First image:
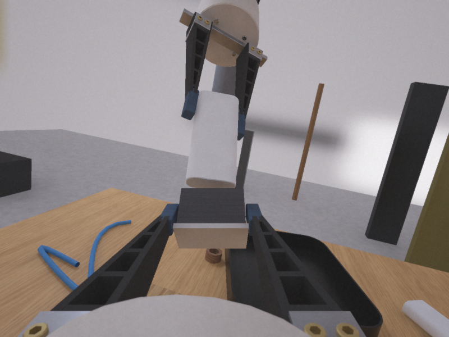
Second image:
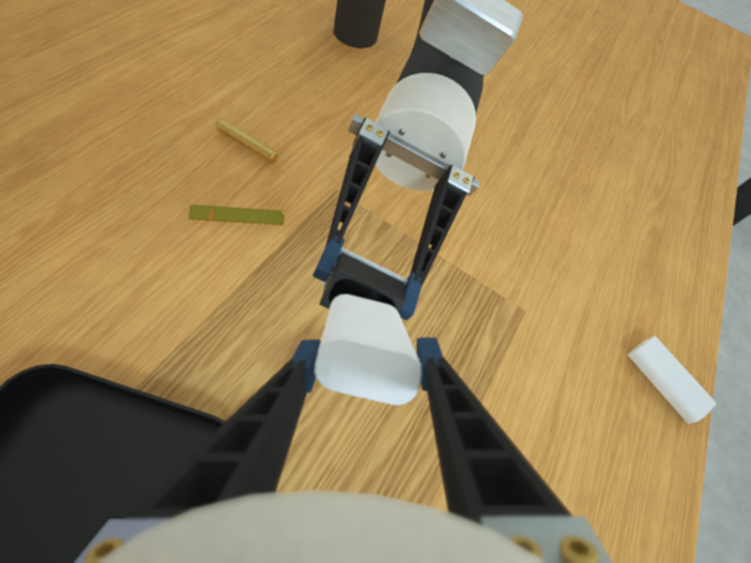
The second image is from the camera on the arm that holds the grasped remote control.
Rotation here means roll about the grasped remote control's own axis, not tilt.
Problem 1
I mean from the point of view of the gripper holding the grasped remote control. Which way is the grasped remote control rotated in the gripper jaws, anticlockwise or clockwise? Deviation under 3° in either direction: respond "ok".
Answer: clockwise
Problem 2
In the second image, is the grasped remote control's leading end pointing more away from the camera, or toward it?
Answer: away
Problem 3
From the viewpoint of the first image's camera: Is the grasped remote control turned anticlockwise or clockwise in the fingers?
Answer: anticlockwise
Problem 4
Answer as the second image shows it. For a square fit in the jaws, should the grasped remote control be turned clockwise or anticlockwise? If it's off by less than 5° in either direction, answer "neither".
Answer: anticlockwise
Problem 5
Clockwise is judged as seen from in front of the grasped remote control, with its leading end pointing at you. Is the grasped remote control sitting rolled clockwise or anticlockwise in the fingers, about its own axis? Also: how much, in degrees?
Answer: anticlockwise, 16°
